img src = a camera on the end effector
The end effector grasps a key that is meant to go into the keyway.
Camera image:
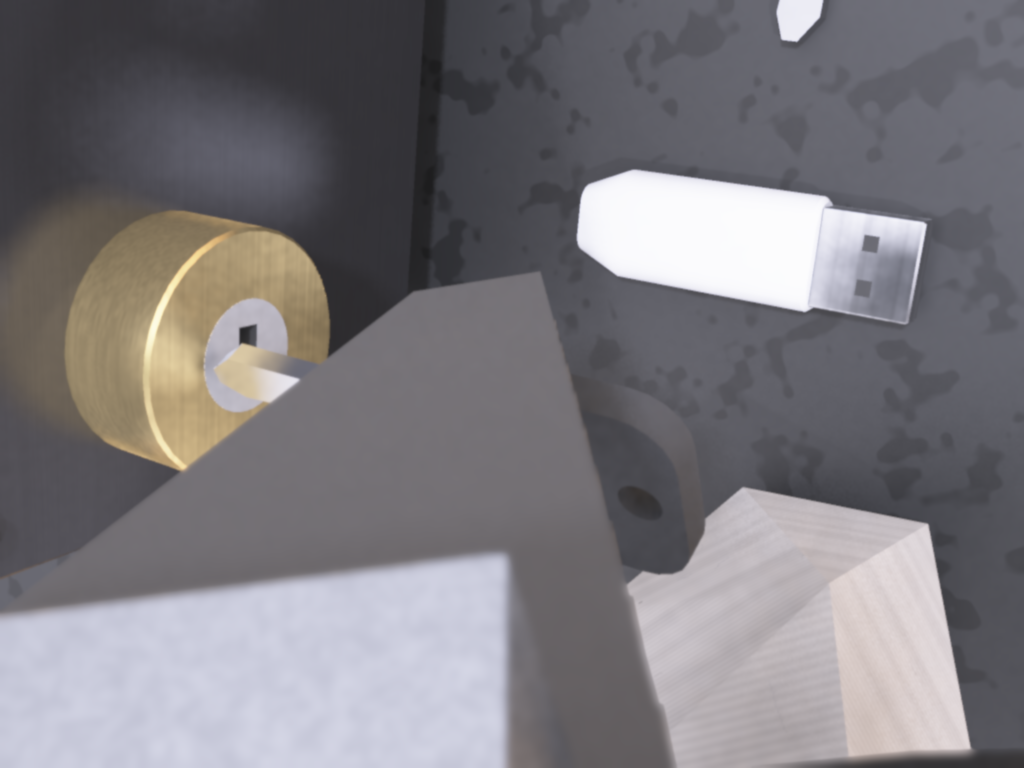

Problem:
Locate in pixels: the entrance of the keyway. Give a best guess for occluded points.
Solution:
(247,355)
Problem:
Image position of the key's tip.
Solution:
(224,367)
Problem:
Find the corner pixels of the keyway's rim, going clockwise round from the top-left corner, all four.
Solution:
(238,327), (257,323), (255,382), (237,387)
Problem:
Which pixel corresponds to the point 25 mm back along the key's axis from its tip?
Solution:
(424,424)
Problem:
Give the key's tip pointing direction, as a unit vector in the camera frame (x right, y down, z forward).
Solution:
[-0.85, -0.21, 0.48]
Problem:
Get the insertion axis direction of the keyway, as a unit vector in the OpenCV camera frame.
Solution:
[-0.85, -0.21, 0.49]
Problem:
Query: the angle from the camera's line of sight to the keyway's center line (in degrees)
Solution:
48
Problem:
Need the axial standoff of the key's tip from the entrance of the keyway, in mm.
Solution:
1.3
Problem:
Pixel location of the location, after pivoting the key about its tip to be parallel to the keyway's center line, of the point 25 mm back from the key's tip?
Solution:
(423,425)
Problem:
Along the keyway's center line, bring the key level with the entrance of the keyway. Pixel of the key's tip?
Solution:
(215,365)
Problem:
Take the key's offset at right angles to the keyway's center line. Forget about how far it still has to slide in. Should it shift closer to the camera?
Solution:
No
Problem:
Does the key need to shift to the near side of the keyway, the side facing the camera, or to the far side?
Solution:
far
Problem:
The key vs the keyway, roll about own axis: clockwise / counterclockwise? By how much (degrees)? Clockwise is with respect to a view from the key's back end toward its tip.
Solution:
31° counterclockwise
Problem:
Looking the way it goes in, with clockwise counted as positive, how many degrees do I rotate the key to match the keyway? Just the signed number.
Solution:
+31
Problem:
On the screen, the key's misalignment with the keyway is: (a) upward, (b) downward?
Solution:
(b) downward
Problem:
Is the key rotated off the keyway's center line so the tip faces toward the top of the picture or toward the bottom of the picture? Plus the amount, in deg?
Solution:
0°
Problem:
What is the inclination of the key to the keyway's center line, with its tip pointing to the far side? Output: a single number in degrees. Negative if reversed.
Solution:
0
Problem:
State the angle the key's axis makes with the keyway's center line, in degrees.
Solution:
0
